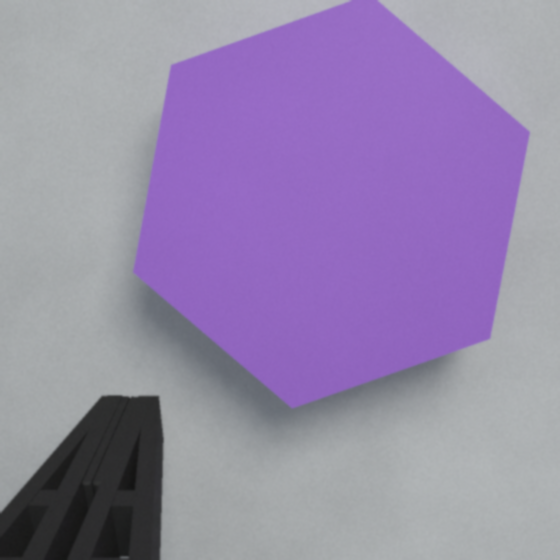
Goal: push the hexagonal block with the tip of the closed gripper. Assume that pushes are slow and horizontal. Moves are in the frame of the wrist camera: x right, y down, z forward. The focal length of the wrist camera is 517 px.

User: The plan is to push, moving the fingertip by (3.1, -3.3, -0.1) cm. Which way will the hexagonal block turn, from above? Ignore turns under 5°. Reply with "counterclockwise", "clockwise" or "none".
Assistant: none
